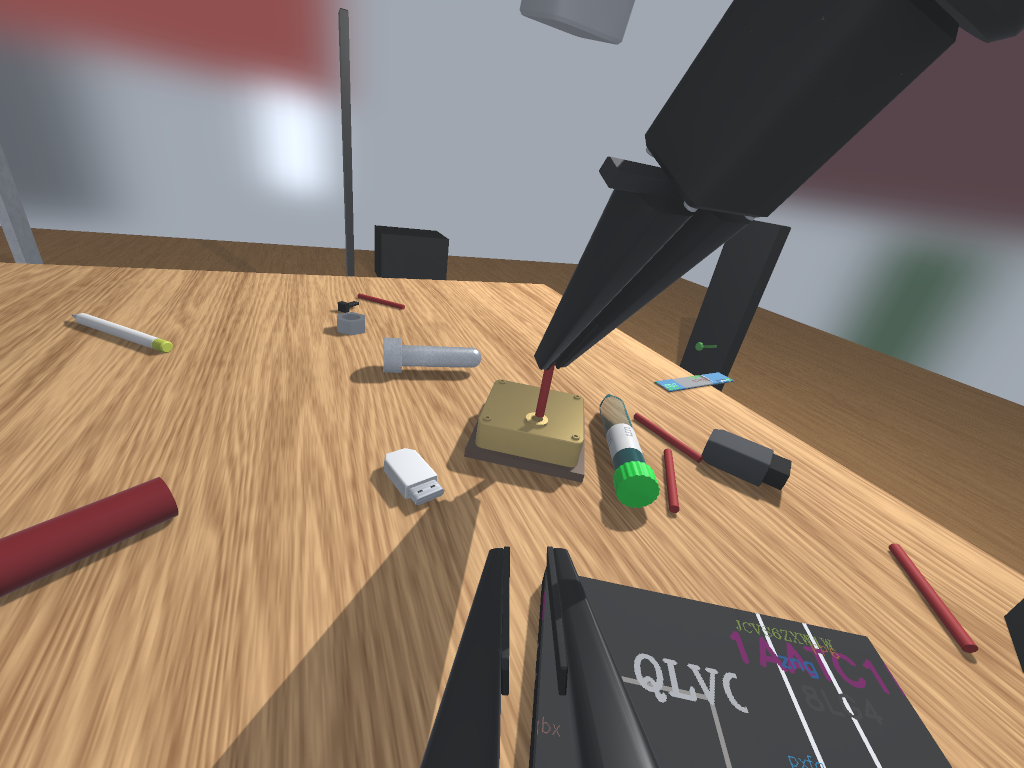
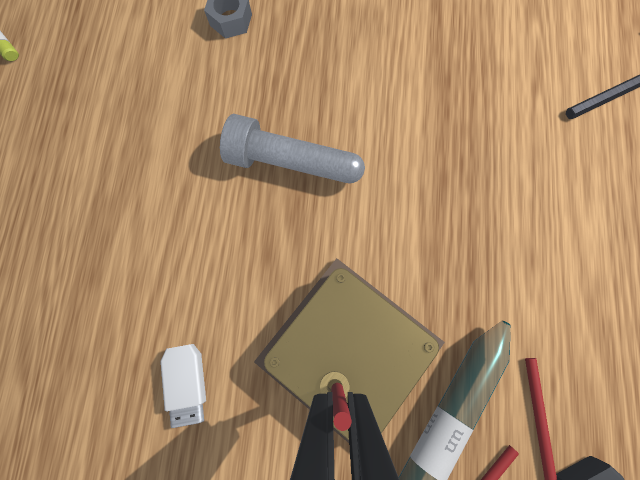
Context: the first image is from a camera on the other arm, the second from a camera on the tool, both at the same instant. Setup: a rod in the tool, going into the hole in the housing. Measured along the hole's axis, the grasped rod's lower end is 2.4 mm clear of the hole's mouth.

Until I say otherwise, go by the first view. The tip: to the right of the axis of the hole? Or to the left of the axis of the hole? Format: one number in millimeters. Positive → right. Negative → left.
1
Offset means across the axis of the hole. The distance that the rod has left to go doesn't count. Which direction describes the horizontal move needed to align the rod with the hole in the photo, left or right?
Left
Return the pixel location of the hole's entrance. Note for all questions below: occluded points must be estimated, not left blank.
(537, 418)
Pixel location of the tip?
(539, 415)
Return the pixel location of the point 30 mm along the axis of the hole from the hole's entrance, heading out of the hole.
(545, 376)
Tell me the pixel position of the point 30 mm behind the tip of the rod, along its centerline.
(548, 373)
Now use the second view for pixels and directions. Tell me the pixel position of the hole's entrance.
(334, 387)
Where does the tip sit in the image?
(337, 389)
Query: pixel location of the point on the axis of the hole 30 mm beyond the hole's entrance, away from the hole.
(336, 399)
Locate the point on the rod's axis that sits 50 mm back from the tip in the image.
(341, 413)
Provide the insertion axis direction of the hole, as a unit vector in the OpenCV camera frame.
[0.00, 0.21, 0.98]
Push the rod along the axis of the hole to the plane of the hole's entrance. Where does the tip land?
(337, 388)
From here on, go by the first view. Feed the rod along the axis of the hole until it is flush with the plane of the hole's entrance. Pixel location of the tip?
(538, 418)
